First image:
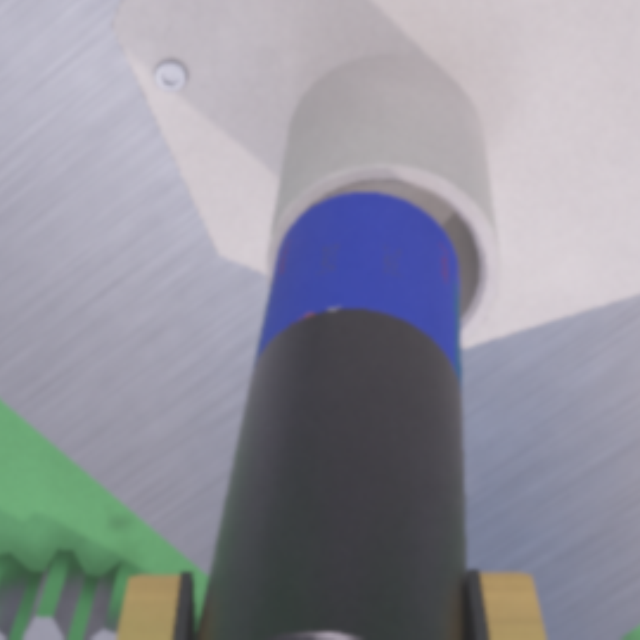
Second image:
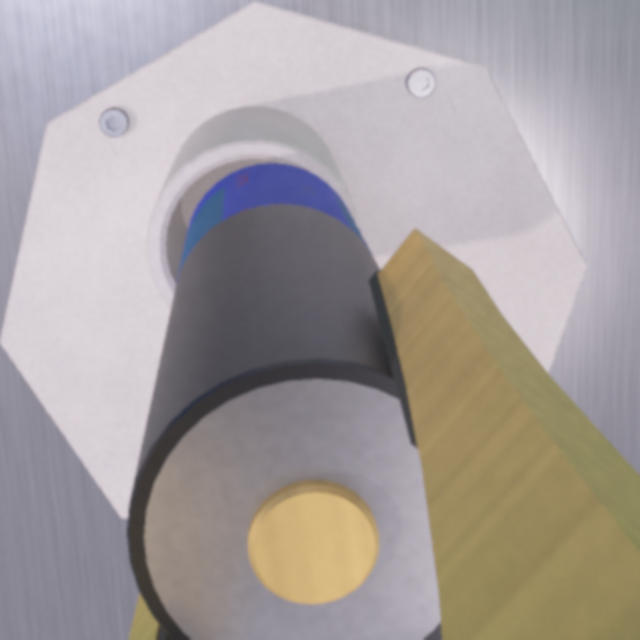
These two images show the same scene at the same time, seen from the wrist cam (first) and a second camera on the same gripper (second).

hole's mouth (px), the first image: (383, 272)
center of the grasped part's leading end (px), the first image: (366, 272)
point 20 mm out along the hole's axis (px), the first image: (381, 366)
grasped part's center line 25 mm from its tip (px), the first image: (355, 396)
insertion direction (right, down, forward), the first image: [0.06, -0.36, 0.93]
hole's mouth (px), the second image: (255, 248)
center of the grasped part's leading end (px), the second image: (271, 246)
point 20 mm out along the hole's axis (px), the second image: (255, 296)
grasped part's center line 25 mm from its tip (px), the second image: (279, 305)
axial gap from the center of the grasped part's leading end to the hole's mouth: 2.3 mm
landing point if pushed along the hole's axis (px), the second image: (271, 242)
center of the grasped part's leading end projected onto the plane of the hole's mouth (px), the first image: (367, 263)
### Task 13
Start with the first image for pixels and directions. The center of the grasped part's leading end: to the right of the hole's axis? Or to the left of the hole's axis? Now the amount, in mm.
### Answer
1.9 mm left
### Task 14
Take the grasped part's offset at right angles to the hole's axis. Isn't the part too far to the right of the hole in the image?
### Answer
No
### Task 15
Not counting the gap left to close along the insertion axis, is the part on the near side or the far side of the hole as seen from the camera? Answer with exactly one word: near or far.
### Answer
near
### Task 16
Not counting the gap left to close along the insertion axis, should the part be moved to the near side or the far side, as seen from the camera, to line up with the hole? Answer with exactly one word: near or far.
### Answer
far
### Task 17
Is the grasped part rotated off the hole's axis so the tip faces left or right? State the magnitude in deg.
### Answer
1° right
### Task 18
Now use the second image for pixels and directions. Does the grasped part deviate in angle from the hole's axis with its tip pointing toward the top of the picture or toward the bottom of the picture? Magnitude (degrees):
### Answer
1° down
